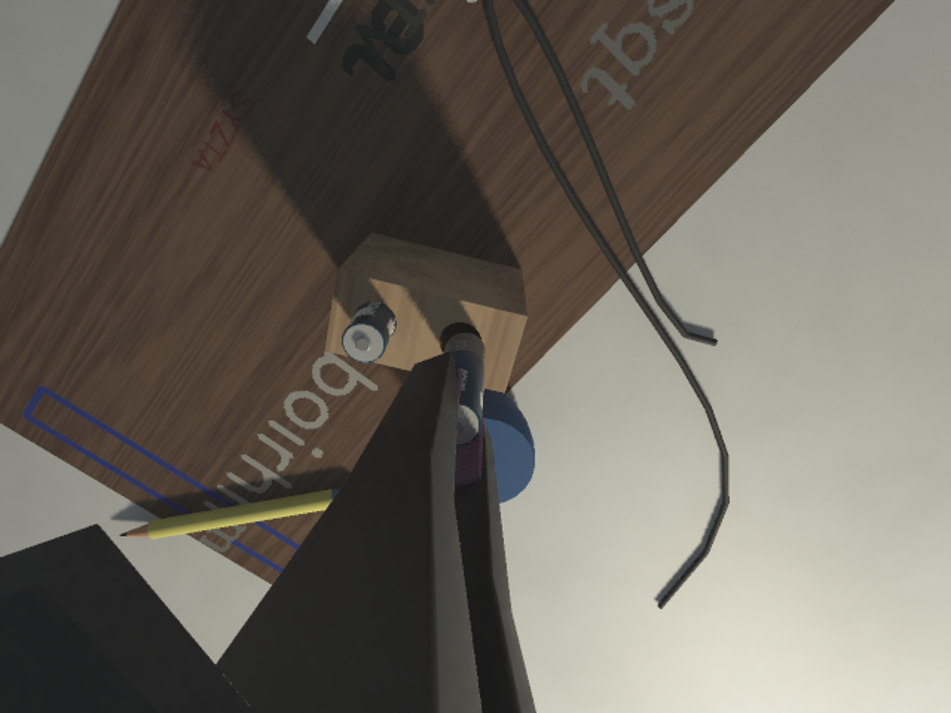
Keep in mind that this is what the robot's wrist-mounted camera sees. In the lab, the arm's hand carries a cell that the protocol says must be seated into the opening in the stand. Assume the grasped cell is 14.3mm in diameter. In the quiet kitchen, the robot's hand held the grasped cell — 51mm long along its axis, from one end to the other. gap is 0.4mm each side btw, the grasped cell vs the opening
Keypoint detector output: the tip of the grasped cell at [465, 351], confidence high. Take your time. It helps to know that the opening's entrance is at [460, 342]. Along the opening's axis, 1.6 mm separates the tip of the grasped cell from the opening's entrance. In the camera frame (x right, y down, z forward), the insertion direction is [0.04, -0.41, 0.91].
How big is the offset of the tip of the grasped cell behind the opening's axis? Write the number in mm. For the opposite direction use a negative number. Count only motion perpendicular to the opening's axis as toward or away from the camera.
2.4

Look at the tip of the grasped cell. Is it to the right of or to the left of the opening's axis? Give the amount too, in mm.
right, 2.2 mm

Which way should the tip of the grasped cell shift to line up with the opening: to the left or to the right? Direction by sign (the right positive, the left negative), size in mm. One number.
-2.2

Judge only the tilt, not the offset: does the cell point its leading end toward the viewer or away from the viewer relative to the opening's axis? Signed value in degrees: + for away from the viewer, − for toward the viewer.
0

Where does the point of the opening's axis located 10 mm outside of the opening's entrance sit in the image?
[458, 353]

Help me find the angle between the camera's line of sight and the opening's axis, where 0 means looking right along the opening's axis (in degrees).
23°

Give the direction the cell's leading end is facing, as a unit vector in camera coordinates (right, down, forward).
[0.04, -0.41, 0.91]

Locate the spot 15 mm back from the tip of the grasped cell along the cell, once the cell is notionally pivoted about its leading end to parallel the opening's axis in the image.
[462, 369]

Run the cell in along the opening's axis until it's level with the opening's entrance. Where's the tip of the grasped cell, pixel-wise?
[465, 349]

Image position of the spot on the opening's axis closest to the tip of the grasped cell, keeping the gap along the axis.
[460, 344]
